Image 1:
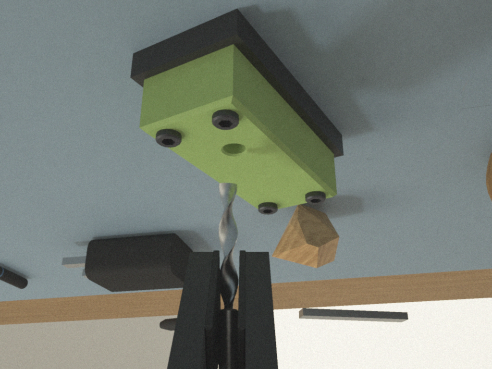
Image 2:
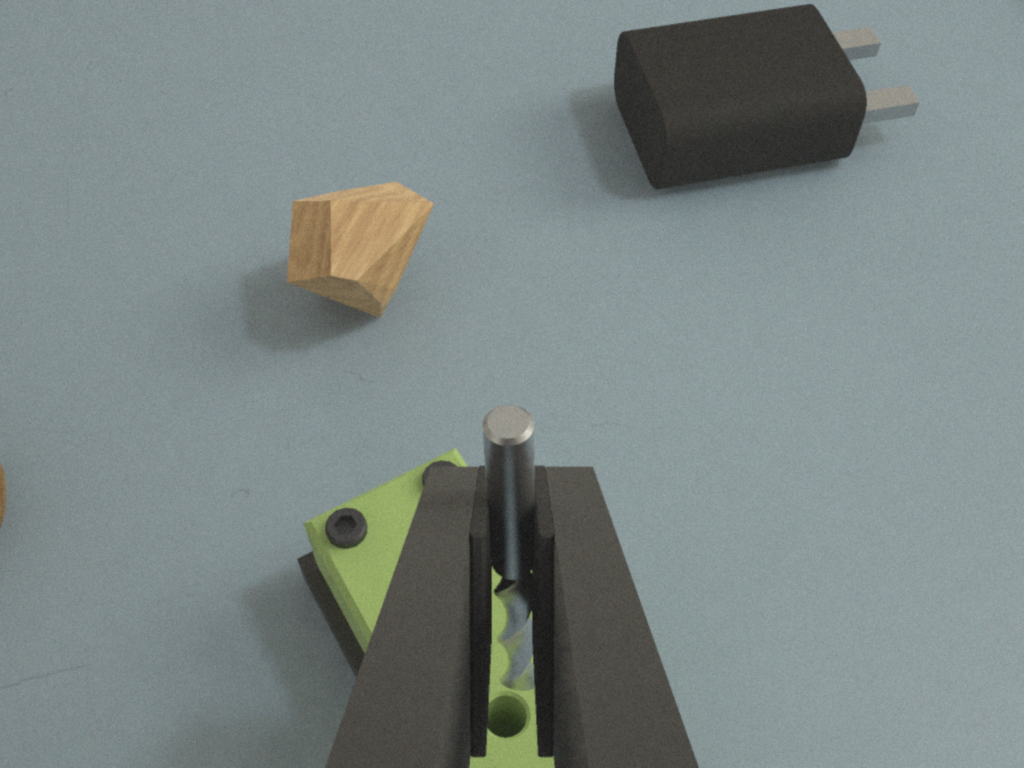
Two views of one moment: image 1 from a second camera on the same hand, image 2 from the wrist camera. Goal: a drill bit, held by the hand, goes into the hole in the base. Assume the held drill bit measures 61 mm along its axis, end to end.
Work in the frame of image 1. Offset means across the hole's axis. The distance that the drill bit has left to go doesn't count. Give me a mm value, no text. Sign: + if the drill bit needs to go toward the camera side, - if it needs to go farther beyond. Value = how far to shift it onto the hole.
1

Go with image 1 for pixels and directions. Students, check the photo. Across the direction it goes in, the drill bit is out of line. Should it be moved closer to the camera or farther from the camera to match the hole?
Closer

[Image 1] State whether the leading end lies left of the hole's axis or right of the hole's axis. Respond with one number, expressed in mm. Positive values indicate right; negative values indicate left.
-2

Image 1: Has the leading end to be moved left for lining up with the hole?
No

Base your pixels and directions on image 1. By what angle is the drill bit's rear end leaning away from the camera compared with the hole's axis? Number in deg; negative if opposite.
4.3

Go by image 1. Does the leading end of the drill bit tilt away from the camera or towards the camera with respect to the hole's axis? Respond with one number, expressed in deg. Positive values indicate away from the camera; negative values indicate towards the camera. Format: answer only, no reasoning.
-4.3

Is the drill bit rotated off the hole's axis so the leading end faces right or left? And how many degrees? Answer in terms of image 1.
Left, 1.2 deg

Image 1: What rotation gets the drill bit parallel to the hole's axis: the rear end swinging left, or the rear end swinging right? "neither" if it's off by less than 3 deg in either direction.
neither
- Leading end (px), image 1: (227, 184)
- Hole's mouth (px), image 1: (234, 150)
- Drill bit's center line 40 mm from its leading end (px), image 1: (228, 337)
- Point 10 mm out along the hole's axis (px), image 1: (234, 182)
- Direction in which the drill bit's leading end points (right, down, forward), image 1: [-0.02, -0.93, 0.36]
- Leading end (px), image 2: (517, 682)
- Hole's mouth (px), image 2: (505, 715)
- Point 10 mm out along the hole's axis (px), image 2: (505, 692)
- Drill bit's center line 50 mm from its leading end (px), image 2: (510, 483)
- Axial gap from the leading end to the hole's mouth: 10 mm
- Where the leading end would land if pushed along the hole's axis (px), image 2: (516, 705)
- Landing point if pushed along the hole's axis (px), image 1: (228, 152)
